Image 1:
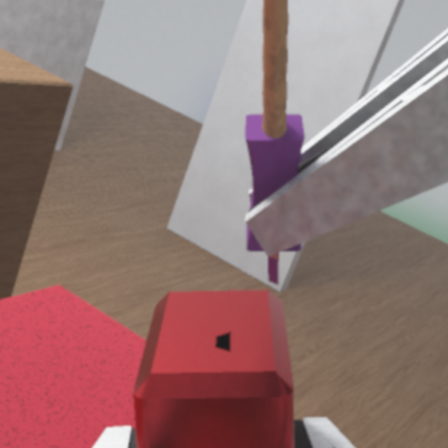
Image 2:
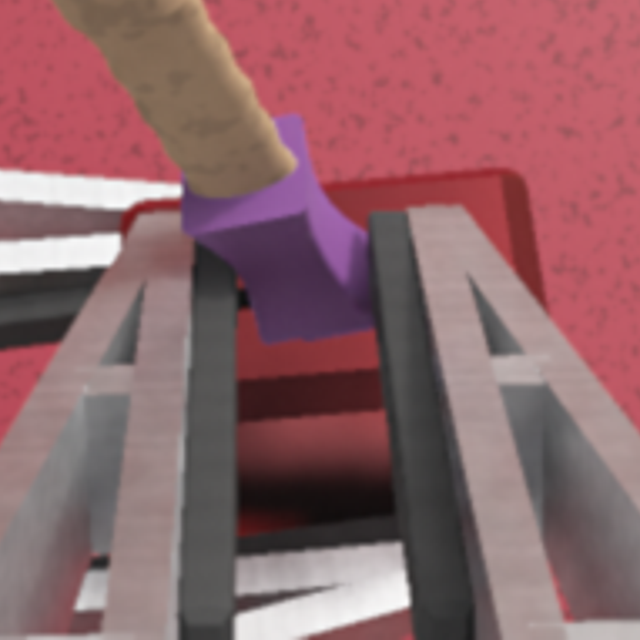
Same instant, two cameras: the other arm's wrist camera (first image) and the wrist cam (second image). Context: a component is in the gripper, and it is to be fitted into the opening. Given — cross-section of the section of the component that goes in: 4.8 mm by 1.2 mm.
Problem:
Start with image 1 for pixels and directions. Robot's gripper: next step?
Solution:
Tilt the component's tail end 13.3° to the far side, pivoting on its tip. Shift the component 6.1 mm left and 5.1 mm to the near side. Then push it straight in.
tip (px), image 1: (273, 274)
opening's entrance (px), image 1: (223, 341)
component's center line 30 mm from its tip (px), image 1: (275, 31)
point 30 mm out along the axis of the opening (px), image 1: (215, 85)
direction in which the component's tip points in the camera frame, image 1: [0.02, 0.86, 0.50]
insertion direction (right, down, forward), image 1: [0.02, 0.96, 0.29]
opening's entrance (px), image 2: (263, 297)
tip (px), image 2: (340, 327)
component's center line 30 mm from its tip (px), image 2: (177, 71)
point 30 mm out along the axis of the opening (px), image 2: (218, 32)
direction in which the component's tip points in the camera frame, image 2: [0.31, 0.63, 0.71]
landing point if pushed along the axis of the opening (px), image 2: (345, 374)
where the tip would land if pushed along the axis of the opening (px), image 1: (273, 323)
